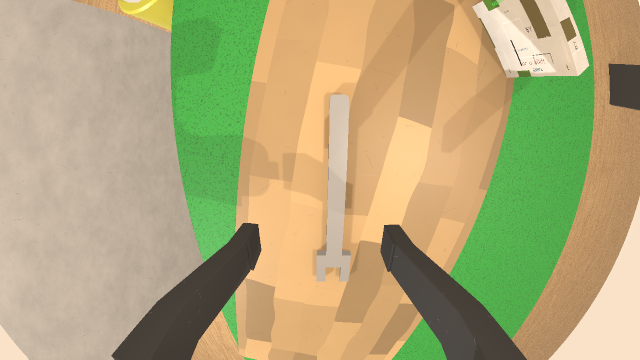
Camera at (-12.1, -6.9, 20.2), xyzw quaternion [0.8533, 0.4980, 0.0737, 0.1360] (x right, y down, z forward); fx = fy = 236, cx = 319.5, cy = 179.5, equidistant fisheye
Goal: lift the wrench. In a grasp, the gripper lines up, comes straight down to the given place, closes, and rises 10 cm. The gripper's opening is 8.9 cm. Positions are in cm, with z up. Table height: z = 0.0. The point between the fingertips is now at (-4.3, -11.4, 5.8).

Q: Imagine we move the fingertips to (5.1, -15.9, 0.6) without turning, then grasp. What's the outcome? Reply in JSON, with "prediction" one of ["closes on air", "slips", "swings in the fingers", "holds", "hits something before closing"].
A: {"prediction": "closes on air"}

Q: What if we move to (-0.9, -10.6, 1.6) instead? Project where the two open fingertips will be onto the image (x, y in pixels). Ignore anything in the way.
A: (299, 237) and (393, 236)

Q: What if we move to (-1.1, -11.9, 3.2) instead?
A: (283, 251) and (383, 251)

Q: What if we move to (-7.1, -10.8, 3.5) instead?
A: (253, 190) and (367, 191)

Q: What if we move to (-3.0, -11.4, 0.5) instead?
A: (280, 218) and (374, 218)

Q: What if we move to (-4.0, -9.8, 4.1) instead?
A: (283, 221) and (396, 221)

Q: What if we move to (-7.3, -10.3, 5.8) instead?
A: (248, 196) and (379, 197)
